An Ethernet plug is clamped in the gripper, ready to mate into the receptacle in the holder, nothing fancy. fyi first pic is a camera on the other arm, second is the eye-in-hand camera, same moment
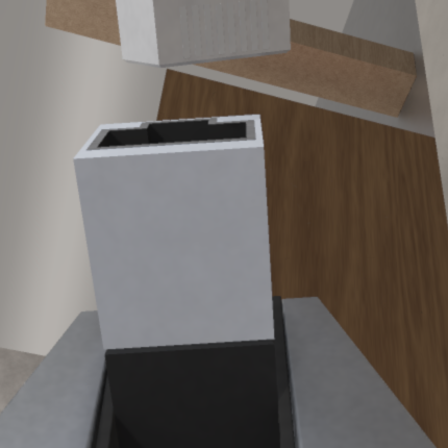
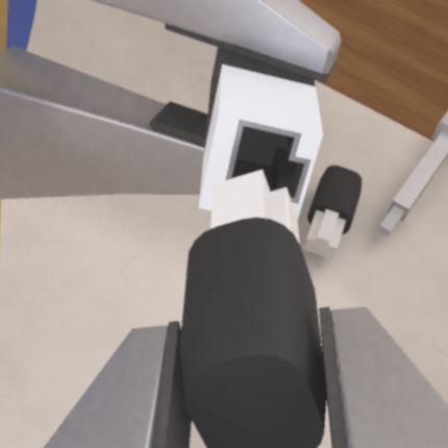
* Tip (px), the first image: [207, 57]
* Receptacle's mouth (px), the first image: [174, 134]
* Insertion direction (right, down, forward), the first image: [0.06, 0.89, 0.46]
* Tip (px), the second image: [252, 214]
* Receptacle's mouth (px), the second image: [259, 172]
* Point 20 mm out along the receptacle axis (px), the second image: [260, 252]
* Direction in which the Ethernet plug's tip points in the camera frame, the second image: [-0.04, -0.66, 0.75]
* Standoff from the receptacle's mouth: 6 mm
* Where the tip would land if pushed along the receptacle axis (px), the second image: [251, 192]
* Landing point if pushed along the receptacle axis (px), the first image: [213, 132]
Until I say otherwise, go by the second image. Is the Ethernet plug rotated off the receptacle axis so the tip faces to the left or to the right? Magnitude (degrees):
0 degrees
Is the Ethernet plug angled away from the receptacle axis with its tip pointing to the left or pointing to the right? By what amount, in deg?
0 degrees
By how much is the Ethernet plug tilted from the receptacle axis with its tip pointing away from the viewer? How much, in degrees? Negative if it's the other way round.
-1
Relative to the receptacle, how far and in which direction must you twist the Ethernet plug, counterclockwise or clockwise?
Twist it 31° clockwise.
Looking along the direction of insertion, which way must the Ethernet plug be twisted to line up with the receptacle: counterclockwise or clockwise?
clockwise
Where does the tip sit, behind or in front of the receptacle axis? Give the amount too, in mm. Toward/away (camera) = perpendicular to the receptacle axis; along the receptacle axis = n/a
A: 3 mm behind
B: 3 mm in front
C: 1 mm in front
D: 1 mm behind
A
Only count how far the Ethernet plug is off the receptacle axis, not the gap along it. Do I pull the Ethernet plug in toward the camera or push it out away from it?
Pull it in toward the camera, 3 mm.
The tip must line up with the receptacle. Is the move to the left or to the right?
Right
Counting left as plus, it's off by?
1 mm
